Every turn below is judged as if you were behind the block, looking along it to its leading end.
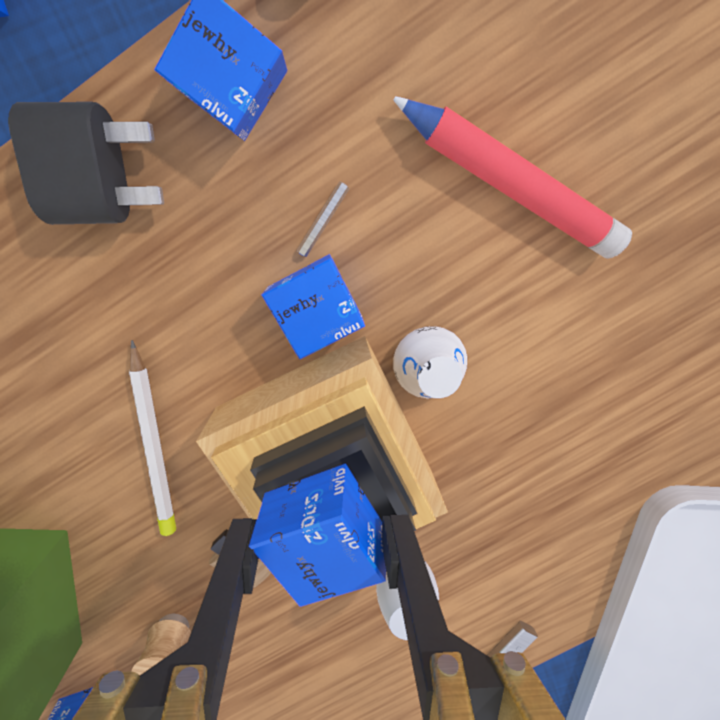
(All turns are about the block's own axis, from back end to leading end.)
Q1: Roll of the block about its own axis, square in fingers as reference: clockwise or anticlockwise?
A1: anticlockwise
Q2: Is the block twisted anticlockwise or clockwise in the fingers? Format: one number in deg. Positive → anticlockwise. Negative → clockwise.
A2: 28.2
